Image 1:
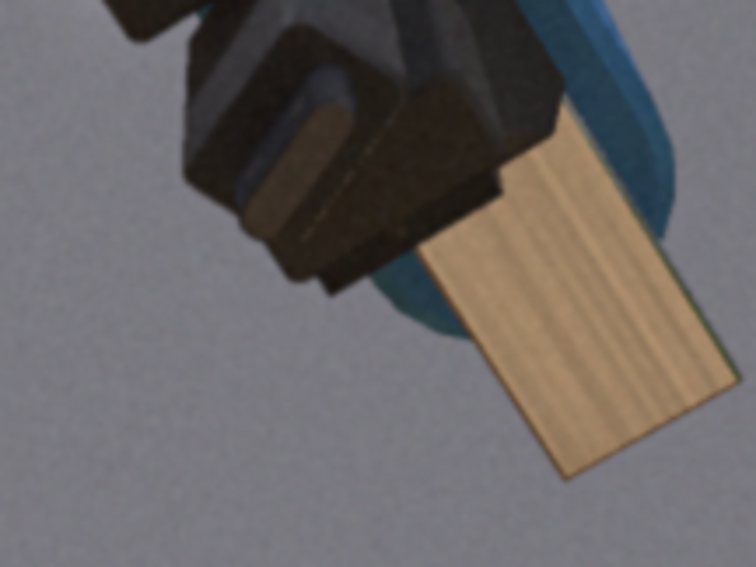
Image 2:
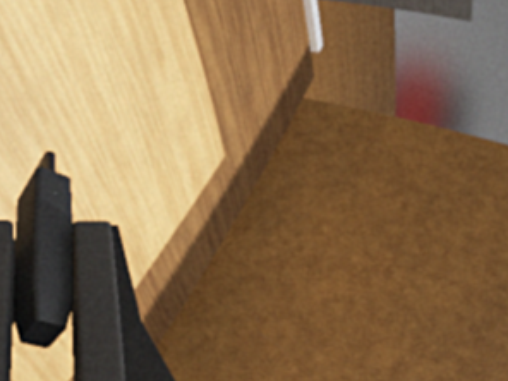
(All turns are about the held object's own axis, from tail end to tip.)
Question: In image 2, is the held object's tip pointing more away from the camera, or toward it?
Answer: Away
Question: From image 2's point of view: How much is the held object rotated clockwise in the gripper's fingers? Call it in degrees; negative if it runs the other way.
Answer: +23
